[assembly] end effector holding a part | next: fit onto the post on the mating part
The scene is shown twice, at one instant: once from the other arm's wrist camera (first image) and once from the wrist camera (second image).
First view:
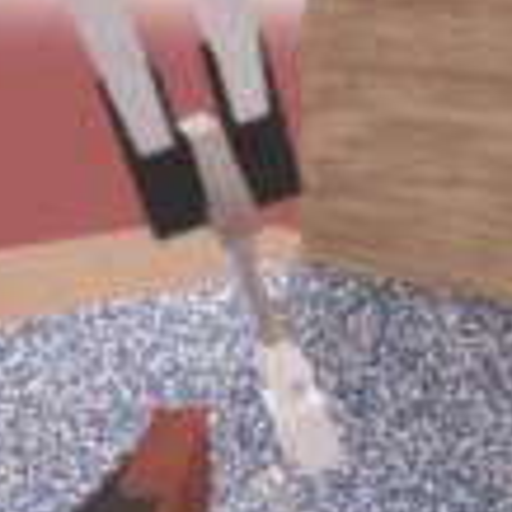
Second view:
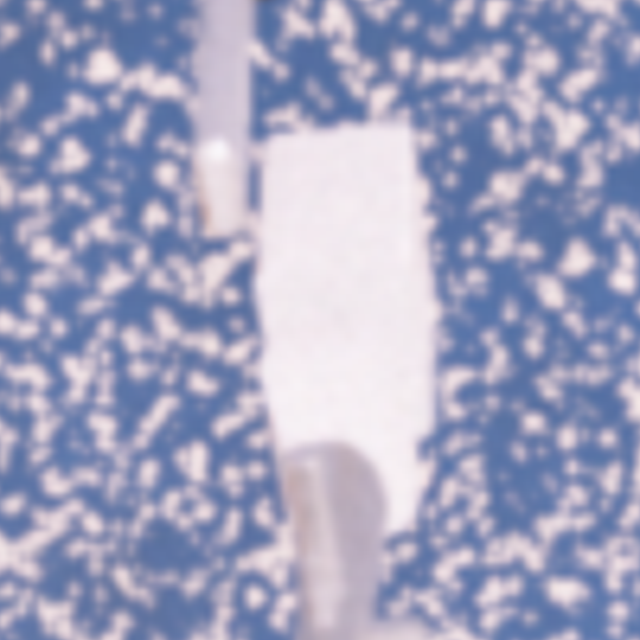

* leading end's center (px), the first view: (313, 455)
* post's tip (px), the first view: (276, 472)
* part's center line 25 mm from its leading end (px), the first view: (269, 330)
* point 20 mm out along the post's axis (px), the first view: (239, 367)
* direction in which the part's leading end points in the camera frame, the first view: [0.24, 0.77, 0.59]
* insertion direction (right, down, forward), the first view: [0.26, 0.84, 0.47]
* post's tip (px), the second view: (218, 194)
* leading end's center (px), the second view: (350, 215)
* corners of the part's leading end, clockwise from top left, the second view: (264, 133), (410, 119), (433, 294), (293, 307)
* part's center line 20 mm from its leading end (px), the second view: (341, 451)
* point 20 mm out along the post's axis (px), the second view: (208, 377)
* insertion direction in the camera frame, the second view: [-0.01, -0.60, 0.80]
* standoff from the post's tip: 1 mm
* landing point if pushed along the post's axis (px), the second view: (350, 206)
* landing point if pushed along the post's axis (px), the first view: (315, 459)
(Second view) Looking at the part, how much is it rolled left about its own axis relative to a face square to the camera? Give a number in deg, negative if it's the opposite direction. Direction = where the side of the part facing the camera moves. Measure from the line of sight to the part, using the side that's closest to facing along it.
9
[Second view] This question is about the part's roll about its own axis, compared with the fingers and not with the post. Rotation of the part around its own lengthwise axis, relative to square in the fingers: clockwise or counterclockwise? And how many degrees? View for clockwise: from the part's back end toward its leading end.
7° counterclockwise
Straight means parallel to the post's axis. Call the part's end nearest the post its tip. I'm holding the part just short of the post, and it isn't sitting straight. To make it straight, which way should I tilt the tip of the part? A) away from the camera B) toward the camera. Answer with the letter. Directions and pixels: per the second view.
A
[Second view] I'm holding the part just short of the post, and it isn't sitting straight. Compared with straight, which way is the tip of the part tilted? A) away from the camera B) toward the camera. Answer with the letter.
B
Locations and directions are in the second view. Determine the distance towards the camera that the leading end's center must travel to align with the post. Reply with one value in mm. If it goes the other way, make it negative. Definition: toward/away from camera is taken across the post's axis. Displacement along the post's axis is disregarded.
0
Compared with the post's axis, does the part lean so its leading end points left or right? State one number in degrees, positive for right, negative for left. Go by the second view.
1
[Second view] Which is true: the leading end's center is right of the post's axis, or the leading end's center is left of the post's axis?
right
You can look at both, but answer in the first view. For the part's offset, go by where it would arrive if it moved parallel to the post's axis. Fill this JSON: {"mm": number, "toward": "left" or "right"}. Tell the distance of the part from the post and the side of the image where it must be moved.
{"mm": 7, "toward": "left"}
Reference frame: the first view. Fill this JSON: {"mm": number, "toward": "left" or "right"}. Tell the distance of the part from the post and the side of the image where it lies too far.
{"mm": 7, "toward": "right"}
